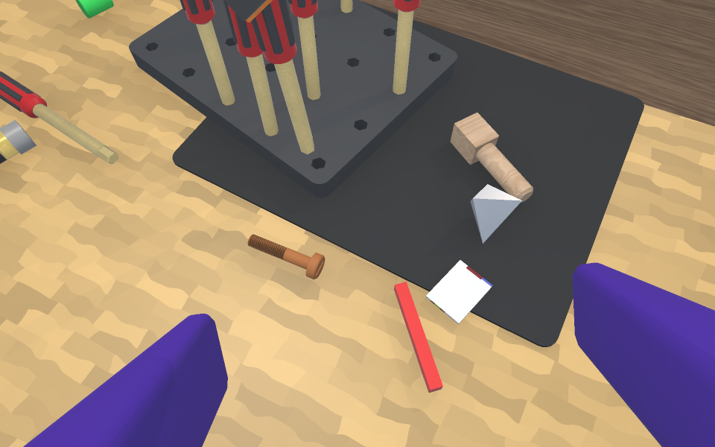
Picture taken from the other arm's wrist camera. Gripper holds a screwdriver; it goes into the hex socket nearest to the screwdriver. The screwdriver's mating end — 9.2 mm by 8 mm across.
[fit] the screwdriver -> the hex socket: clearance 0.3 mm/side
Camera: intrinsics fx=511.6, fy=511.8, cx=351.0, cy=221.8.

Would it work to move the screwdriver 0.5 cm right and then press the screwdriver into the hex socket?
Not yet. Tilt the screwdriver's upper end 4° right and 4° to the far side, pivoting on its bottom. Twist it 12° clockwise, as seen from its upper end. Then make that move, and push it straight in.
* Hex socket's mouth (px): [318, 163]
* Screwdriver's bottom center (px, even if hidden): [307, 148]
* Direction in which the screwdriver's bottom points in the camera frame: [0.08, 0.44, 0.89]
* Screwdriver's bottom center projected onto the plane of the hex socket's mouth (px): [310, 164]
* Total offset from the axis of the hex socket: 0.5 cm
